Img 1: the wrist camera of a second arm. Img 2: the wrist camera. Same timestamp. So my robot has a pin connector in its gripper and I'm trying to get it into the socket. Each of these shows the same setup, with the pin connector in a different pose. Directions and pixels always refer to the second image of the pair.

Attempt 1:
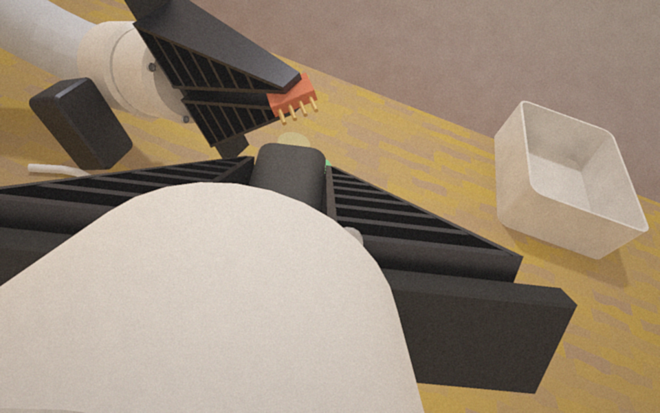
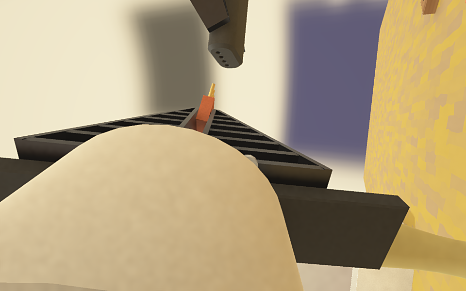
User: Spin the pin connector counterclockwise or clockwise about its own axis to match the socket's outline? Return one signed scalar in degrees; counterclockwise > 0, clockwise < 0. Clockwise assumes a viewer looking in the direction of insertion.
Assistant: 21.0
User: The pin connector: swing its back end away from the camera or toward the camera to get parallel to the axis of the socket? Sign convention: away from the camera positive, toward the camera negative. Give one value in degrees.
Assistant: 18.7
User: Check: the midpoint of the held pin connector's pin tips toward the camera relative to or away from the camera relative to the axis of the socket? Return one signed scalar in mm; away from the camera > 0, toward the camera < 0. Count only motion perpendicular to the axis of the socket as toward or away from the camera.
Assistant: 2
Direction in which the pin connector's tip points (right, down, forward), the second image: [0.20, -0.87, 0.46]

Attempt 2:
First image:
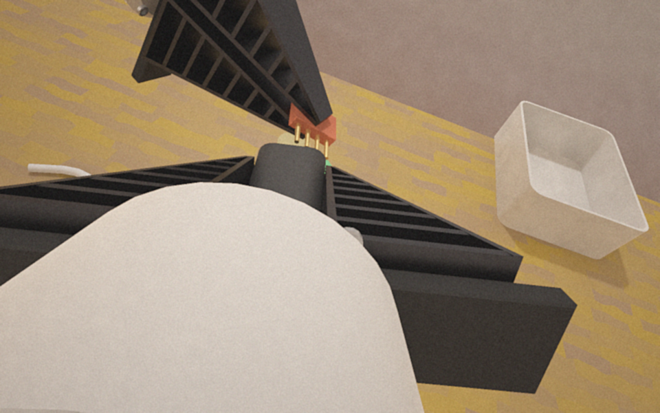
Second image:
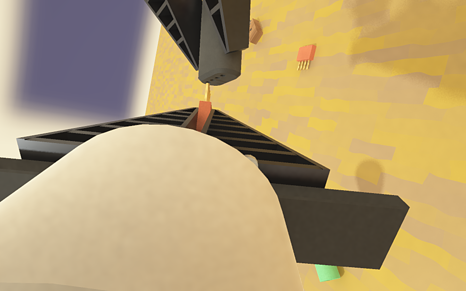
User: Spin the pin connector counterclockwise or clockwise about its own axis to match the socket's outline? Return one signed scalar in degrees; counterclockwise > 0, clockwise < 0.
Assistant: -31.9
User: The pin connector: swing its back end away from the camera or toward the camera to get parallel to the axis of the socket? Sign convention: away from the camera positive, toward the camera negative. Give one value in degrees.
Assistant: 5.0
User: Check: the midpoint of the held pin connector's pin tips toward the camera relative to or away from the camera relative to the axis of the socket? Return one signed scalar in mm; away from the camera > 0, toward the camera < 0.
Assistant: 6
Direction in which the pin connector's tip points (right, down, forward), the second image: [0.09, -0.98, 0.15]

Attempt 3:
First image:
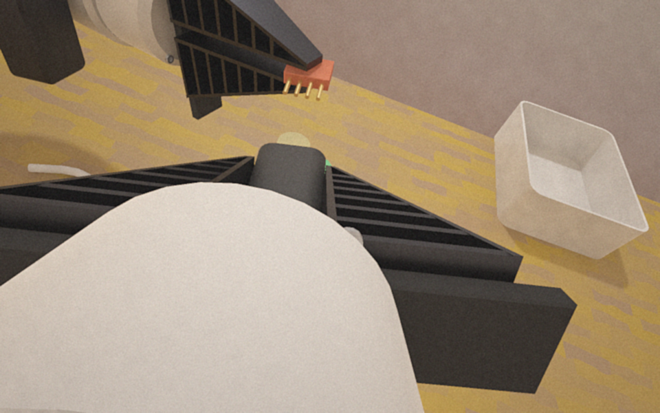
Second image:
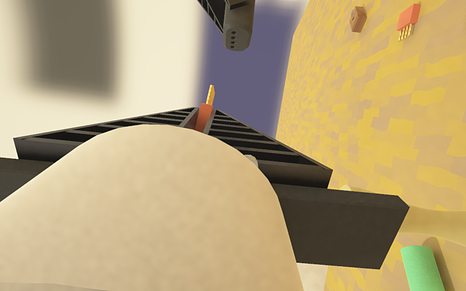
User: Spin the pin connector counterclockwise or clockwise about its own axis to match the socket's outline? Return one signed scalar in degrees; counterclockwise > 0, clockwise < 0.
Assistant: 0.0
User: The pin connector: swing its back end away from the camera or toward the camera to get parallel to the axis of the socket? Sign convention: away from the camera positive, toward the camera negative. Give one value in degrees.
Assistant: -5.6
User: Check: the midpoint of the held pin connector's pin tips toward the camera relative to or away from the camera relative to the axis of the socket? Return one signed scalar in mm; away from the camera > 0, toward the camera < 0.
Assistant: 0
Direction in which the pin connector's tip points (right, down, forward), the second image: [0.23, -0.97, 0.03]

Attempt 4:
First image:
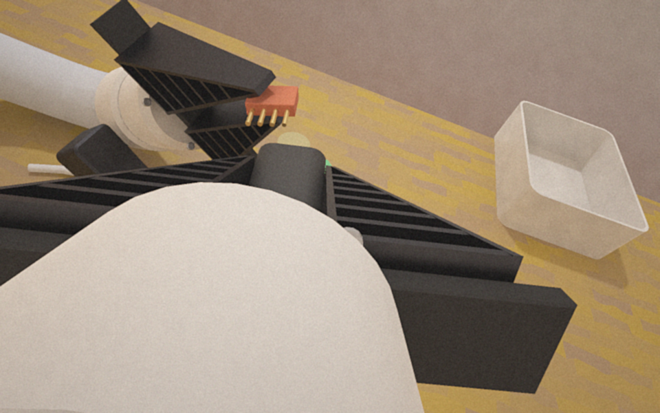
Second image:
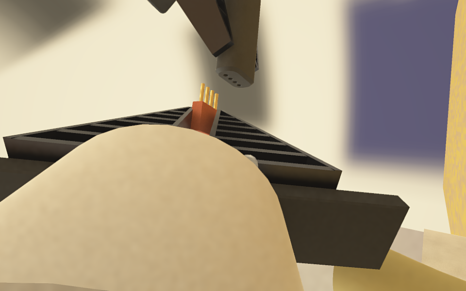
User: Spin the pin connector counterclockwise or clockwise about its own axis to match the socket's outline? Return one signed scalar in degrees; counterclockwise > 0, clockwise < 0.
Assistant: 6.0
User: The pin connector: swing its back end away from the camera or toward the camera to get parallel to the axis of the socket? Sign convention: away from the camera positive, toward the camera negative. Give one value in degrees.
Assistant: 0.0
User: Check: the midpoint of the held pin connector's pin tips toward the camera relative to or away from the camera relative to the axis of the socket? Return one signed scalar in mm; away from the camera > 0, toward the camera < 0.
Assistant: -7
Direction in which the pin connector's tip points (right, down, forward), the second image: [0.09, -0.98, 0.15]

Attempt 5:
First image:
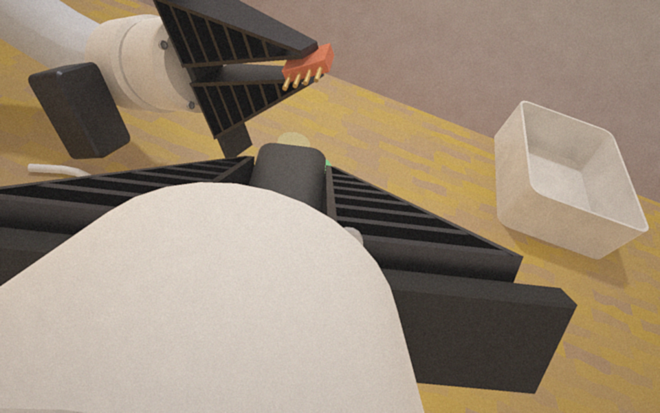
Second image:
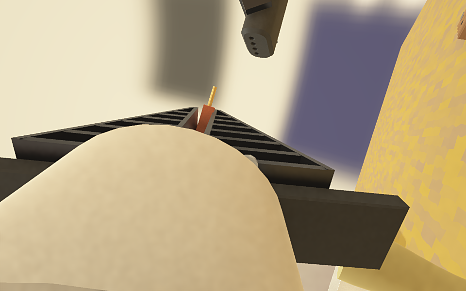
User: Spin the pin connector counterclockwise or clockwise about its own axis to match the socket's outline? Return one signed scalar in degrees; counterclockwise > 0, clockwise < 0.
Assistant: 26.0
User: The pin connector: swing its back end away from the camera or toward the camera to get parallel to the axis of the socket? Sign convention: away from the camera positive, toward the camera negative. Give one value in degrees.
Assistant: -6.5
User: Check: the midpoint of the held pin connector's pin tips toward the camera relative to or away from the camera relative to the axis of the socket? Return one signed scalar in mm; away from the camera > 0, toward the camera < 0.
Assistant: 4
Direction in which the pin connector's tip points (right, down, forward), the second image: [0.29, -0.96, -0.01]
